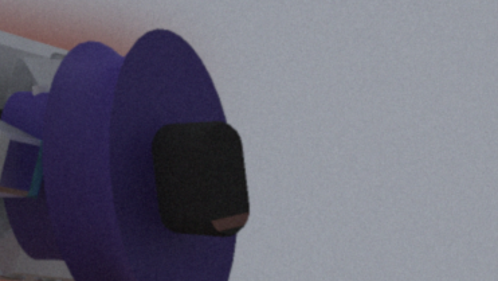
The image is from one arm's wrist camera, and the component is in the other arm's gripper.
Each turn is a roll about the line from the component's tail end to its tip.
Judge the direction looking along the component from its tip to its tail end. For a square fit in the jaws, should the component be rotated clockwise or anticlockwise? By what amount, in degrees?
19 degrees clockwise
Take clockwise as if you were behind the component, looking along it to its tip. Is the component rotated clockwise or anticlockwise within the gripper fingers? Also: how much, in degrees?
19 degrees clockwise
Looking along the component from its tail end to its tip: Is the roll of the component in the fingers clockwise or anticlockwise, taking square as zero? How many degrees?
19 degrees clockwise
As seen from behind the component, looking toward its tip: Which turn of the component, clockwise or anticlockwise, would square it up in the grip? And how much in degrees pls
19 degrees anticlockwise
